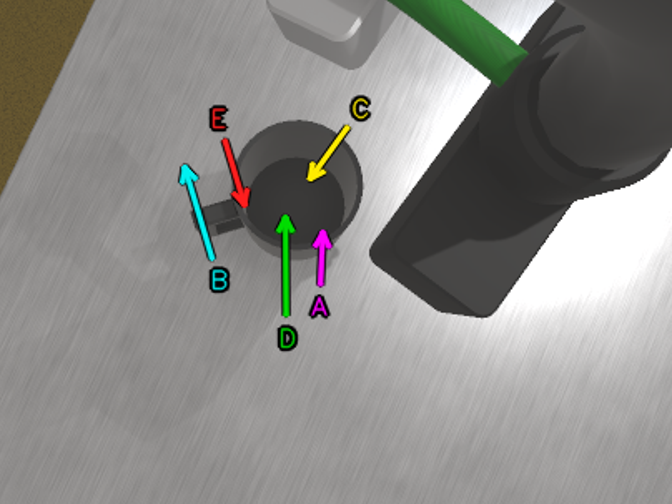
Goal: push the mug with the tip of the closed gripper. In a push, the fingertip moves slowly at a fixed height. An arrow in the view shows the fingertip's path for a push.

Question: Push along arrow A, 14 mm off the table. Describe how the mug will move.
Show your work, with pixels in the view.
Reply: The push goes from (320, 284) to (322, 232).
In the view, it goes mostly up.
The center of mass is at (287, 201). Projected to the push's height, it's at (287, 206).
The push's line passes right of the center of mass.
Pushing up, right of the center of mass, turns it counterclockwise.
Answer: It slides, and turns counterclockwise by about 30° (seen from above).
